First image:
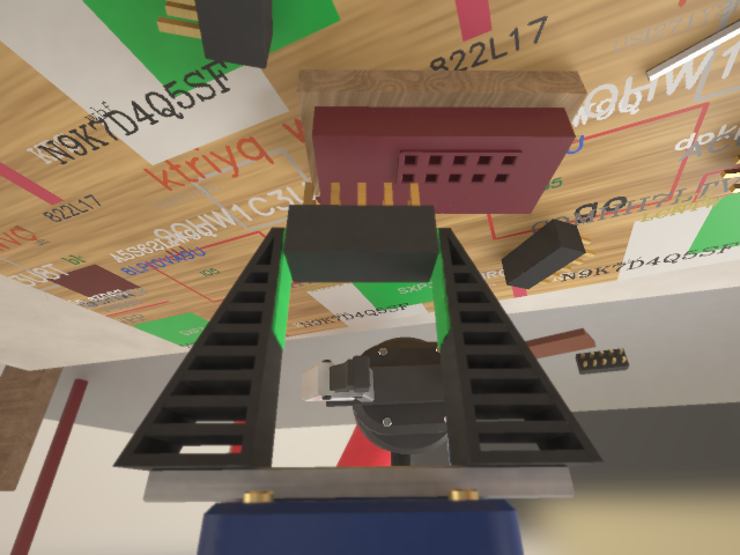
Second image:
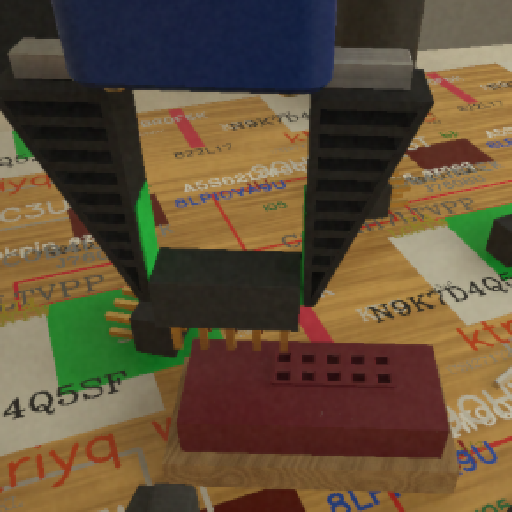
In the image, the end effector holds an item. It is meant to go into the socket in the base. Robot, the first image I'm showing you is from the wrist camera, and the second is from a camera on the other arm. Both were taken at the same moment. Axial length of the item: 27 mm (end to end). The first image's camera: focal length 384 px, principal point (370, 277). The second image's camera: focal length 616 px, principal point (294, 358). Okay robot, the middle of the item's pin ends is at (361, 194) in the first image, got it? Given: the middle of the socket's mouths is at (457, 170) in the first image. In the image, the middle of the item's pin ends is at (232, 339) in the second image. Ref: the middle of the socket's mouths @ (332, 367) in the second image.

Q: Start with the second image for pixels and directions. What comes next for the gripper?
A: Shift the item 32 mm to the right and 1 mm nearer to the camera. Then guide it straight in.
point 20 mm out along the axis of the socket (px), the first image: (465, 218)
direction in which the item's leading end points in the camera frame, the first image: [-0.01, -0.87, 0.49]
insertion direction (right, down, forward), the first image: [-0.01, -0.87, 0.49]
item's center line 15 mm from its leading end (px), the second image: (229, 301)
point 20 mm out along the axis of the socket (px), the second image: (337, 319)
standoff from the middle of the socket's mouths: 11 mm
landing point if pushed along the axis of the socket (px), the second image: (234, 363)
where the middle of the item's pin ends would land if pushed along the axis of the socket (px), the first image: (361, 169)
